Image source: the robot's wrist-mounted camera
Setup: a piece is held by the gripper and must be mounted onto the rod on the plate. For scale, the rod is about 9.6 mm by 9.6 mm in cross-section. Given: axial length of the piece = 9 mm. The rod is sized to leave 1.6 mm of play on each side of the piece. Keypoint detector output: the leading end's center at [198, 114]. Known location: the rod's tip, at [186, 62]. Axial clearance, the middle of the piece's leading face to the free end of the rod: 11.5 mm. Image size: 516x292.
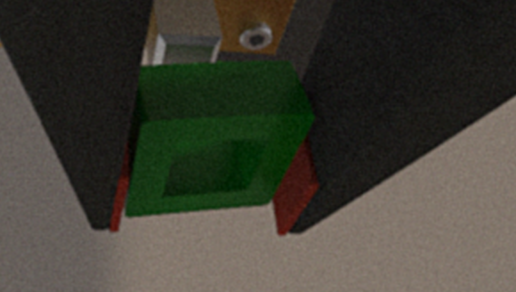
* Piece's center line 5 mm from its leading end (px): [207, 143]
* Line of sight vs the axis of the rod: 48°
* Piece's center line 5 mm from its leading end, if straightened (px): [203, 143]
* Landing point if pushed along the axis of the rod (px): [188, 56]

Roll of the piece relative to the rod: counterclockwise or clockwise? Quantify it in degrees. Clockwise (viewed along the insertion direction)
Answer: 0°

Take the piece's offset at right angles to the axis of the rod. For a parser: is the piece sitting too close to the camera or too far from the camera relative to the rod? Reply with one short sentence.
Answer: It is too close to the camera.

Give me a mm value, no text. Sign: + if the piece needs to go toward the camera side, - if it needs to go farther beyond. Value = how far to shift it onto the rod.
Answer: -1.2

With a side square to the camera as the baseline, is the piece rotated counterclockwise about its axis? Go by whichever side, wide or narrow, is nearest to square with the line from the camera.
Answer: No

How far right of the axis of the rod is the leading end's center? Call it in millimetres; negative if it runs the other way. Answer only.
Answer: 0.4

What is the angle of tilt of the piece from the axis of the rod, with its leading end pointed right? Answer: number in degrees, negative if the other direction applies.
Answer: -6
